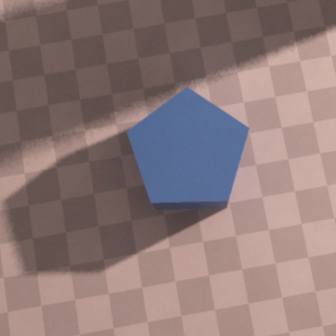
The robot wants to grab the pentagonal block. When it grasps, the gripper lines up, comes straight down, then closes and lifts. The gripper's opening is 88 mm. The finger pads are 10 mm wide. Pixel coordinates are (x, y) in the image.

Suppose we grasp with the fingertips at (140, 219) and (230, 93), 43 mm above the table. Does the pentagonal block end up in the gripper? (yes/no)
no
